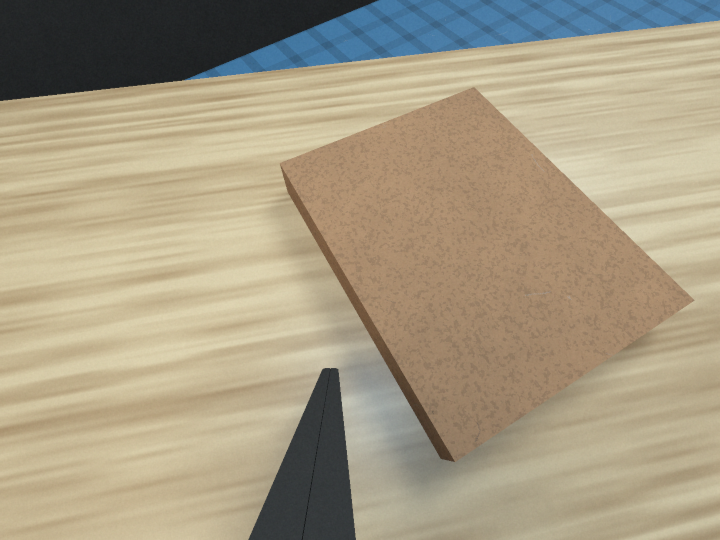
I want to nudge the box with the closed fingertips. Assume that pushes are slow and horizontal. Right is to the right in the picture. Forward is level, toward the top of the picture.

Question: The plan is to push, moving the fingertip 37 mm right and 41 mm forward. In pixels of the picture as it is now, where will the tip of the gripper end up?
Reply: (418, 276)

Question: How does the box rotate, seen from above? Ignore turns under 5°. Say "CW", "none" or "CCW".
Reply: none
